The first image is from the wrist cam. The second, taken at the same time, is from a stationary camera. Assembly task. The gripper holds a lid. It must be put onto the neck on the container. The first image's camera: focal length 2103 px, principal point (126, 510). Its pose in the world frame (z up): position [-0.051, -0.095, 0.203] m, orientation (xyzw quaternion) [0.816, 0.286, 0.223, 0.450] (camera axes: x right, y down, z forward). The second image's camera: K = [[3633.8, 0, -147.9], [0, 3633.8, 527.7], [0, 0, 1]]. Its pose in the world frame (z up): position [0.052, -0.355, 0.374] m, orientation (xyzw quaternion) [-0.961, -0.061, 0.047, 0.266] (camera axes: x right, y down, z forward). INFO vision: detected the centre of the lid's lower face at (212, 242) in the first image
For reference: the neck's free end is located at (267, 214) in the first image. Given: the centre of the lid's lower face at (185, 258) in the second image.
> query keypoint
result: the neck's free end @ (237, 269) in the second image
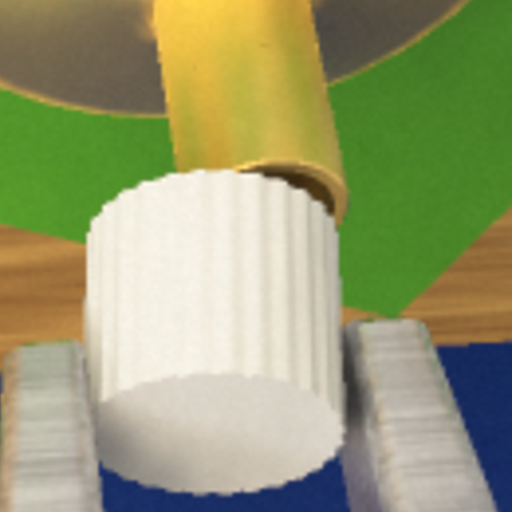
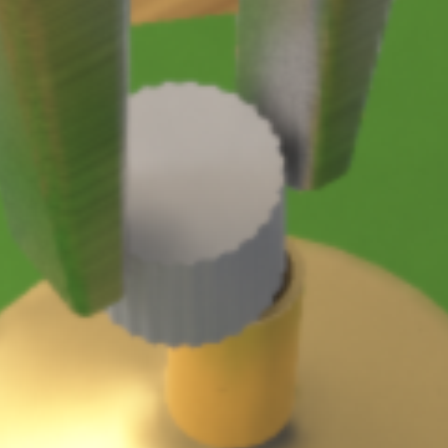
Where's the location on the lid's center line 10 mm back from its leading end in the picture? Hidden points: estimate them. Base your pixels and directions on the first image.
(213, 367)

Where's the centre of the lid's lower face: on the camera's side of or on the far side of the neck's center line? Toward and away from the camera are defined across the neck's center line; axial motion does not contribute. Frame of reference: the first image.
camera's side

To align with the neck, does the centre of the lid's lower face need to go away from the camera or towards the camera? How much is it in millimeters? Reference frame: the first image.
2 mm away

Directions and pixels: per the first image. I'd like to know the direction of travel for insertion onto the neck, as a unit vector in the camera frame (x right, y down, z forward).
[-0.11, -0.86, 0.50]

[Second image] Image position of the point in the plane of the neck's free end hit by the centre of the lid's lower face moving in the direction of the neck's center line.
(184, 281)

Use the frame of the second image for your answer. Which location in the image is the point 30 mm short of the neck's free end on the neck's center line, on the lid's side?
(249, 54)

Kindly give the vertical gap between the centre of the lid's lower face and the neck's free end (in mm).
3

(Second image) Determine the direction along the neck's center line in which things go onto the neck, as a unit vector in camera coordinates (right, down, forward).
[0.06, 0.52, 0.85]

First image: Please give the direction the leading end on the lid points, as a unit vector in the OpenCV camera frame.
[0.01, -0.90, 0.44]

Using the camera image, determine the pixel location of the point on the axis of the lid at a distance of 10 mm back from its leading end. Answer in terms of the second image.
(181, 202)

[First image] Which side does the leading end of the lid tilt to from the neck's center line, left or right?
right

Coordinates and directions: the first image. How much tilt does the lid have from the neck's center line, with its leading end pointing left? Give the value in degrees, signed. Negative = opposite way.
-7

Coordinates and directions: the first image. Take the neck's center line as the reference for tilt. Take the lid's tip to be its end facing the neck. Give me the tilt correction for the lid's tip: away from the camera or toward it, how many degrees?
Away from the camera, 3°

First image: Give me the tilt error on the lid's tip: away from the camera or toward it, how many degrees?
Toward the camera, 3°

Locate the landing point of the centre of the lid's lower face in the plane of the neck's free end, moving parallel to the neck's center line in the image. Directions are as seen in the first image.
(206, 204)

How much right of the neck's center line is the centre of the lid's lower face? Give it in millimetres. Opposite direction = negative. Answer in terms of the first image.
-4

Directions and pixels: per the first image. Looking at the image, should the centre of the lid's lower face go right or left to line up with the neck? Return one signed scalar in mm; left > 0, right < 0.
-4

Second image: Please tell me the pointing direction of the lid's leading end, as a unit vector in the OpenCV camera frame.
[0.12, 0.40, 0.91]

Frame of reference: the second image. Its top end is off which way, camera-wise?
Toward the camera.

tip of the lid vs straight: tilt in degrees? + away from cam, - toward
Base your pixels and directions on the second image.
+7°
